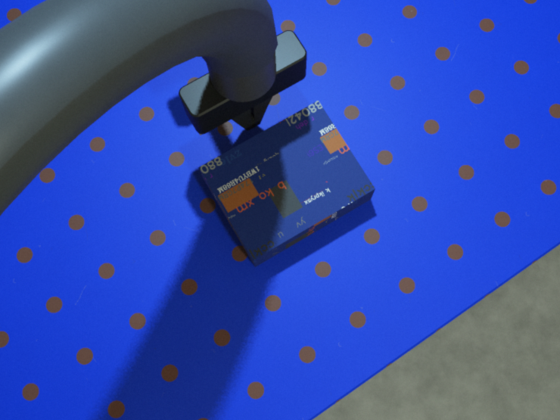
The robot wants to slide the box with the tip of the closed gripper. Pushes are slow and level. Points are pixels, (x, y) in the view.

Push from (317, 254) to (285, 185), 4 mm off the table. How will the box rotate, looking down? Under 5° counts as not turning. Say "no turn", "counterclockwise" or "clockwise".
no turn
